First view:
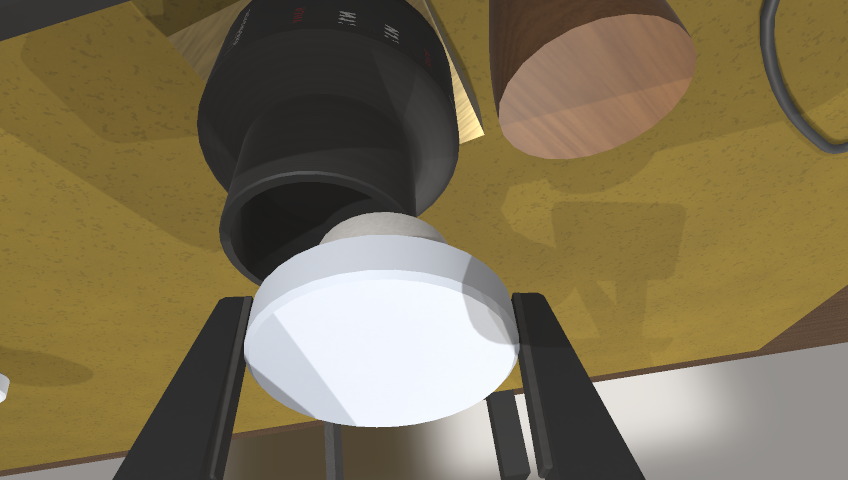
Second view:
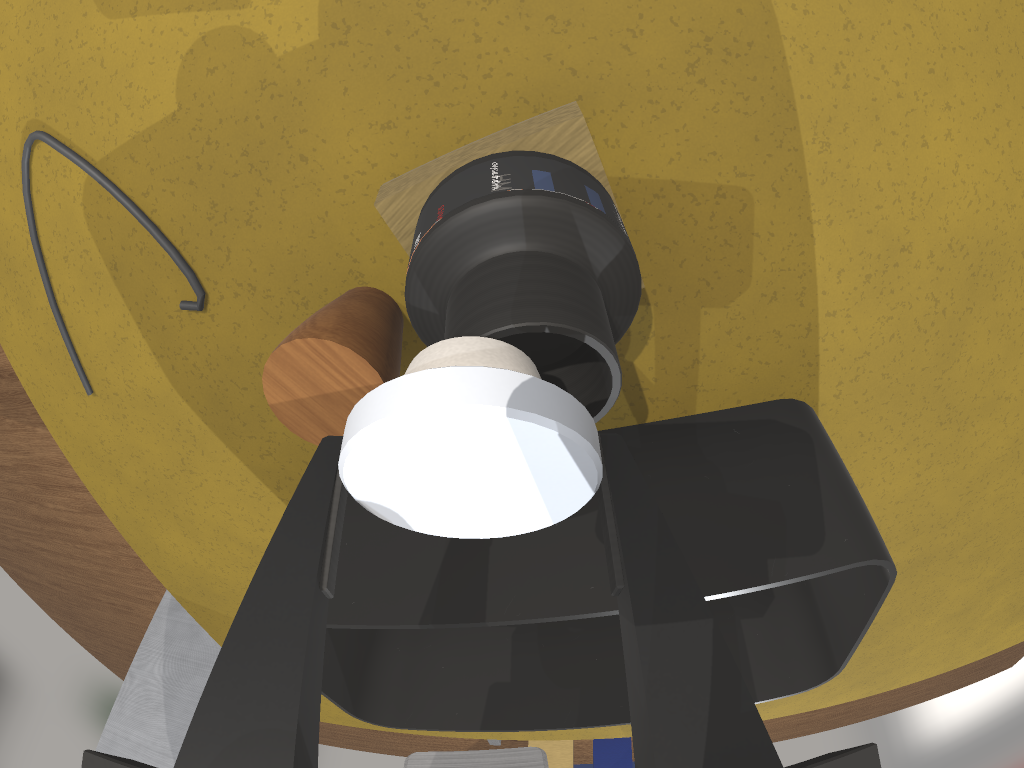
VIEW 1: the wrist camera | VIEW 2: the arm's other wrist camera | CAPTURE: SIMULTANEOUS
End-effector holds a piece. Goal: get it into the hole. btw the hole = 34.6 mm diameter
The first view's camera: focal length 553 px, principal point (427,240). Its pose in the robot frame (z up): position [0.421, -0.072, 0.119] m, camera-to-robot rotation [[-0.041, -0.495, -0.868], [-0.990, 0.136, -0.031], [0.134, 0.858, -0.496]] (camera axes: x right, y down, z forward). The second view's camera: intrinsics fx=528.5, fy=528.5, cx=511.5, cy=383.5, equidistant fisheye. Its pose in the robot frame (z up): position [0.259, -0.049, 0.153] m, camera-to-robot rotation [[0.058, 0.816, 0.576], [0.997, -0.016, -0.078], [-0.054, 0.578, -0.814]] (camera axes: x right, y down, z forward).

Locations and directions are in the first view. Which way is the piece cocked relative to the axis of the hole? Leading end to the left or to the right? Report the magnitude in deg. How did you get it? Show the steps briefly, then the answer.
Leading end at (384,261)
20 mm back along its center line: (384,343)
If it were straight, that would be at (382,345)
The difference has a component of 1.1 px to the right
At about 5.54 px/mm, that's 1.1 / 5.54 = 0.2 mm
Its tail end leans asin(0.2 / 20) = 1° that way, so its leading end points to the left
=> left, 1 deg
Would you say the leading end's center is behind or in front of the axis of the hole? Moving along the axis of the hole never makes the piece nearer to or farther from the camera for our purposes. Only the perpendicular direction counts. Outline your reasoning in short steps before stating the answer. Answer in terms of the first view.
The first view: leading end at (384,261), hole at (320,246)
The second view: leading end at (472,383), hole at (532,392)
Let g be the gap along the axis, d the offset away from the first view's camera, and s the offset to the right in the first view
s ≈ 13.0 mm
In the first view it looks 1.5 mm out along the axis: 0.75 g + 0.66 d - 0.05 s = 1.5
In the second view it looks -2.9 mm out along the axis: 0.75 g - 0.64 d - 0.15 s = -2.9
Solving: g = 0.8 mm, d = 2.4 mm
=> behind
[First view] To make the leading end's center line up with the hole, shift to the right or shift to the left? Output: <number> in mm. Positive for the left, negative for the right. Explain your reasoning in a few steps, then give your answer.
Leading end at (384,261), hole at (320,246)
Gap along the axis ≈ 0.8 mm
Pushed straight in, it lands at (384,258)
Its miss has a component of 64.5 px to the right
Scale that way ≈ 4.96 px/mm
Offset = 64.5 / 4.96 = 13.0 mm
=> 13.0
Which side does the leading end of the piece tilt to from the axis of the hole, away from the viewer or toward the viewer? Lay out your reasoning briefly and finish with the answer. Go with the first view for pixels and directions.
Leading end at (384,261)
20 mm back along its center line: (384,343)
If it were straight, that would be at (382,345)
The difference has a component of 2.7 px toward the viewer
At about 3.01 px/mm, that's 2.7 / 3.01 = 0.9 mm
Its tail end leans asin(0.9 / 20) = 3° that way, so its leading end points away from the viewer
=> away
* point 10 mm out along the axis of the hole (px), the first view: (315,286)
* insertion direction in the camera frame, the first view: [-0.04, -0.74, 0.68]
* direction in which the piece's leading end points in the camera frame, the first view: [-0.06, -0.71, 0.71]
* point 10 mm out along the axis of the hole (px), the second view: (535,429)
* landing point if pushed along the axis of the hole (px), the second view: (472,380)
